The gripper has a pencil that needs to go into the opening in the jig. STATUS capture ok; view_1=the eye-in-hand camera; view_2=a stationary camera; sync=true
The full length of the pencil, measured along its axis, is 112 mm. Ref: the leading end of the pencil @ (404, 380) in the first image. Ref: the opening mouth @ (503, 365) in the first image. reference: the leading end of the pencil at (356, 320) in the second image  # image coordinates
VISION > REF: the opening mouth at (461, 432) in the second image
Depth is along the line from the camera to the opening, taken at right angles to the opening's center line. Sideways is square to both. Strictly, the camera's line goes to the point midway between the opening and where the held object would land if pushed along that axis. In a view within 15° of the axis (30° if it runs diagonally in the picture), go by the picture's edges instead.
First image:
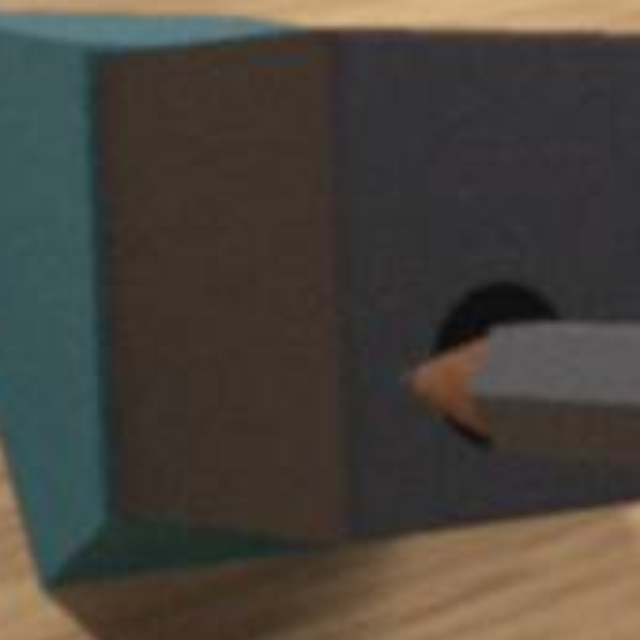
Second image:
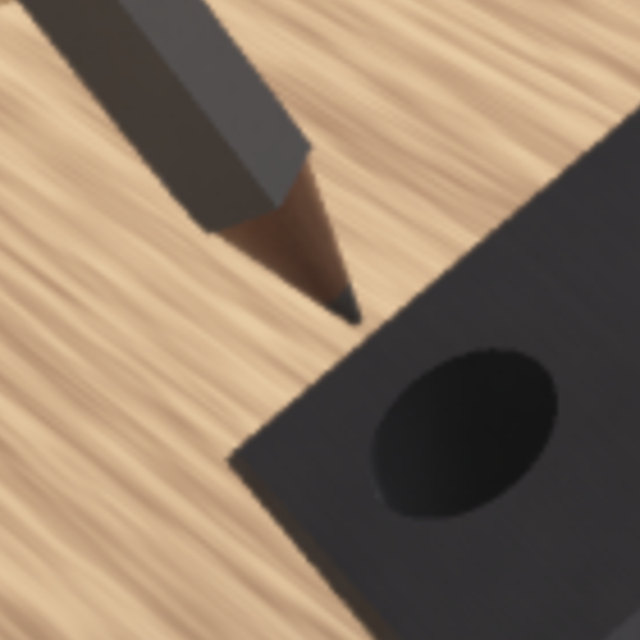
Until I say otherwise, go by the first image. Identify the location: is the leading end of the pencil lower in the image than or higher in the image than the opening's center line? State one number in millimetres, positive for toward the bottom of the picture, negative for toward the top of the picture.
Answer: 1.3
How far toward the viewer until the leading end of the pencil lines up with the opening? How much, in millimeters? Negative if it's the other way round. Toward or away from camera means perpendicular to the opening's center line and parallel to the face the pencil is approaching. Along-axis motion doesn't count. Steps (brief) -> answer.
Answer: The first image: leading end at (404, 380), opening at (503, 365)
The second image: leading end at (356, 320), opening at (461, 432)
Let g be the gap along the axis, d the offset away from the first image's camera, and s the offset downward in the first image
s ≈ 1.3 mm
In the first image it looks -6.4 mm out along the axis: 0.58 g + 0.82 d - 0.01 s = -6.4
In the second image it looks 8.9 mm out along the axis: 0.74 g - 0.68 d + 0.03 s = 8.9
Solving: g = 2.9 mm, d = -9.9 mm
So: -9.9
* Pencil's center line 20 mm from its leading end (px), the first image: (586, 390)
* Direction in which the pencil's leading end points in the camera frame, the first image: [-0.71, 0.01, 0.71]
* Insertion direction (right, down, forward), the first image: [-0.71, 0.01, 0.71]
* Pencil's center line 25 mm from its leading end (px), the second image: (143, 42)
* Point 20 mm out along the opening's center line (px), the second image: (294, 213)
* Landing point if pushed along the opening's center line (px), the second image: (379, 350)
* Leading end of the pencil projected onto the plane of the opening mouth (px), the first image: (380, 378)
